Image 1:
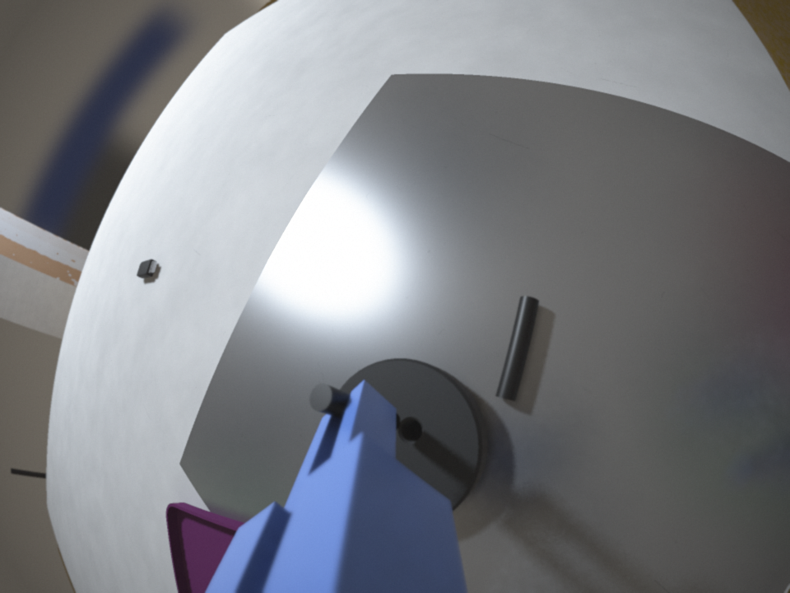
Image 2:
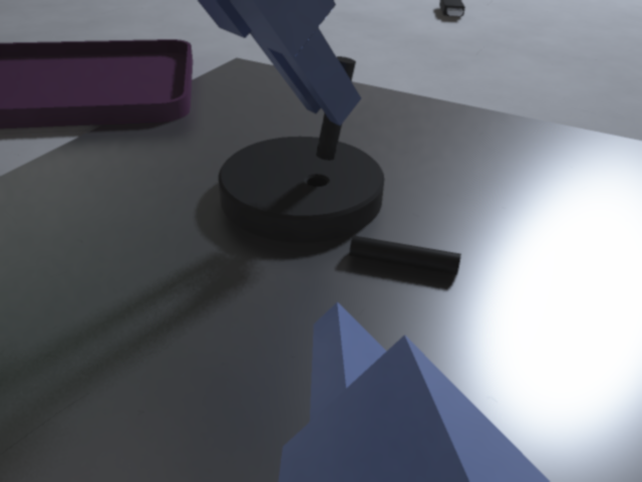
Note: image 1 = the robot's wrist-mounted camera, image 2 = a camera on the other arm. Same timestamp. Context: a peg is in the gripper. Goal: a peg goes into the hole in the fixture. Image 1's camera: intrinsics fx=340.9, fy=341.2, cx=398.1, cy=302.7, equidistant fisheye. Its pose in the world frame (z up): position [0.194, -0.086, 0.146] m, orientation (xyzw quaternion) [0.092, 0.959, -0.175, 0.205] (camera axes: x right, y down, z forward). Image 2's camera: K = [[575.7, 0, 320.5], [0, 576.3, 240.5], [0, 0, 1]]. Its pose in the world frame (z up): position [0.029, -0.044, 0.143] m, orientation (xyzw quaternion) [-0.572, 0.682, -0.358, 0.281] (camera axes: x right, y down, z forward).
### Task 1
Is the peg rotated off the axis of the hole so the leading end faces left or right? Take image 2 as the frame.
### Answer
left
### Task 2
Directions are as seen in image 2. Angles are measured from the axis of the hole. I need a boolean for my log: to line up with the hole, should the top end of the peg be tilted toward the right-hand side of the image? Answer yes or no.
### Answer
no
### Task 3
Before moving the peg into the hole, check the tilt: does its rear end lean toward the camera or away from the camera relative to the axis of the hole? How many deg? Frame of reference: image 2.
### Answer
4° away
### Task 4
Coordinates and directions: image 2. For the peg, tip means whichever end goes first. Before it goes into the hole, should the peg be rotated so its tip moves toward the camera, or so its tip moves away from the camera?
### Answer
It should be rotated so its tip moves away from the camera.
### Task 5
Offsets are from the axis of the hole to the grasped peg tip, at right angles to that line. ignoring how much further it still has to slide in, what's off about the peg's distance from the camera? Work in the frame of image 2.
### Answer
it's too far
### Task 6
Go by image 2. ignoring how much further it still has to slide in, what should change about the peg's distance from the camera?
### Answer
make it closer
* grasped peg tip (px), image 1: (390, 421)
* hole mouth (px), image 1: (410, 430)
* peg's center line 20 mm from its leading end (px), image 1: (363, 412)
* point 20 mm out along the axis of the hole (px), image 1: (389, 432)
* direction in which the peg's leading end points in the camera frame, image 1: [0.46, 0.45, 0.77]
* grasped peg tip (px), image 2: (325, 156)
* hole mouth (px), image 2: (317, 180)
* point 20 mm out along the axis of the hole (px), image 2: (318, 139)
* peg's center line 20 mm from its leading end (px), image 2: (334, 113)
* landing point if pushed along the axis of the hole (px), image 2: (324, 175)
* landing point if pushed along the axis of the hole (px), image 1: (401, 421)
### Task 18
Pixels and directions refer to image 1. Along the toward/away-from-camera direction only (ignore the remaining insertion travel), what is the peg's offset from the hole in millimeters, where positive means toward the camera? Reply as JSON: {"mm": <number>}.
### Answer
{"mm": -4.1}
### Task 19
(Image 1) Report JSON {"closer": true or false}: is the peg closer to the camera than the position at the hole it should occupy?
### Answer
{"closer": false}
